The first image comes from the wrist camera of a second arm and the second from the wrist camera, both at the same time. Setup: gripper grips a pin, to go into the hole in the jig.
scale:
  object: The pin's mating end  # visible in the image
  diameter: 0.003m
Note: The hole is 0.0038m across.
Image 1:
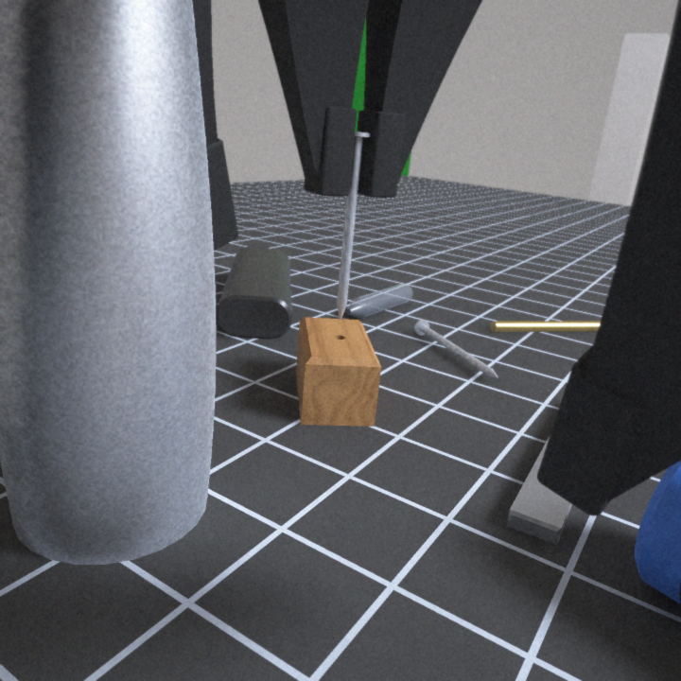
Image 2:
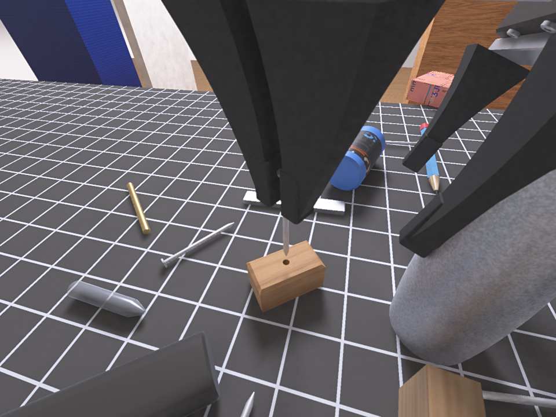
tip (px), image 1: [340, 319]
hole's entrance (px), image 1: [339, 337]
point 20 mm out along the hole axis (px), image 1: [345, 273]
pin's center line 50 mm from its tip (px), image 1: [356, 145]
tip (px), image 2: [286, 256]
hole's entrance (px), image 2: [286, 262]
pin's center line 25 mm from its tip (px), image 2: [285, 223]
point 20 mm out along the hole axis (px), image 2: [285, 238]
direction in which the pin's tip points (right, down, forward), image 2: [0.03, 0.74, 0.67]
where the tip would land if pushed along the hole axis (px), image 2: [286, 262]
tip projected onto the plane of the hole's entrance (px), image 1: [338, 337]
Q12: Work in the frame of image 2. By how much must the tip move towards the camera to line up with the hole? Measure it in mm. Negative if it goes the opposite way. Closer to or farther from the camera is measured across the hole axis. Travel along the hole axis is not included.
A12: -0.2
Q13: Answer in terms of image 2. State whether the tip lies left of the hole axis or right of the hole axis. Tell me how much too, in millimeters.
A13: right, 0.1 mm
